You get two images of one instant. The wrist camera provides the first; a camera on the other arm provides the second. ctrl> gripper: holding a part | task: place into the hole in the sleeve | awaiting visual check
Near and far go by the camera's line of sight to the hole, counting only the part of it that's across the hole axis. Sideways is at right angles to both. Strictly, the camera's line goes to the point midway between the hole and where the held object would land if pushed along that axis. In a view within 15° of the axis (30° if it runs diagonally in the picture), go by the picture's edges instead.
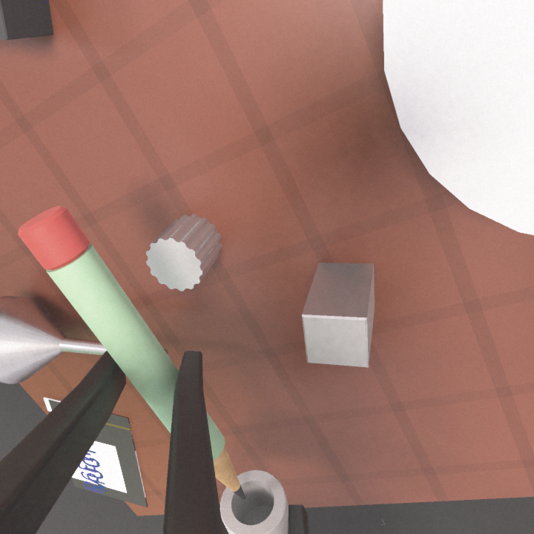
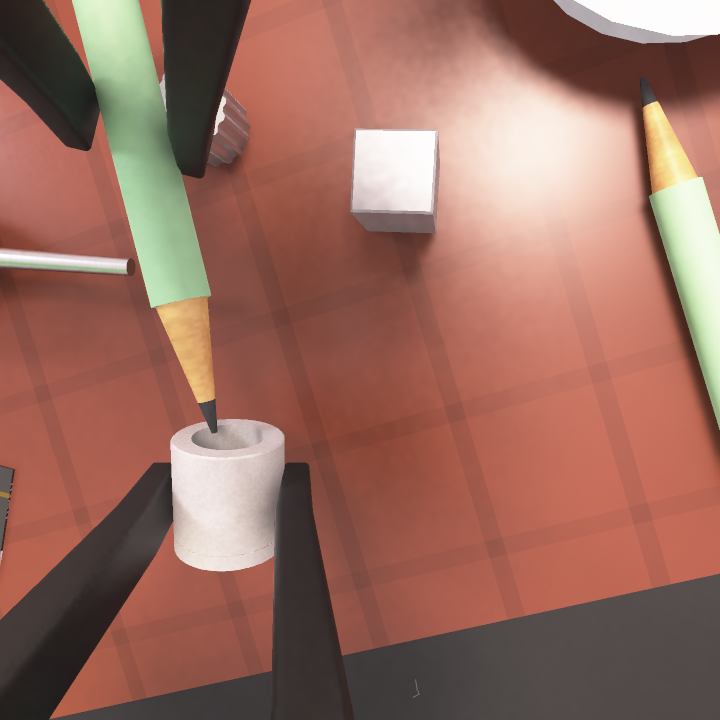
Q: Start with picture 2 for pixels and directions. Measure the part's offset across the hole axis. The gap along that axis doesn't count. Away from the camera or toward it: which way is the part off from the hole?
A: away
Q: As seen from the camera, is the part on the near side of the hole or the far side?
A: far
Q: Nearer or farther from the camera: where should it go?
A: nearer
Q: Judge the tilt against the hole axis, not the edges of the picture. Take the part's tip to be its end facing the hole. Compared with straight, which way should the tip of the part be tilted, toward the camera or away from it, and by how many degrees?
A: Away from the camera, 10°
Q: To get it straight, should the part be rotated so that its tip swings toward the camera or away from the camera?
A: Away from the camera
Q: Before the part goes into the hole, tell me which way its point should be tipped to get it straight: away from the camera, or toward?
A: Away
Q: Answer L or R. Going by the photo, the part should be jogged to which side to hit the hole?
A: R
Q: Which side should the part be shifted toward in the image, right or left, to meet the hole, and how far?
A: Right, 3.0 mm
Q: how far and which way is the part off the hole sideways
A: 3.0 mm left
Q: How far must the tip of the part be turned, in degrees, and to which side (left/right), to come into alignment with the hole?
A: 13 degrees, left
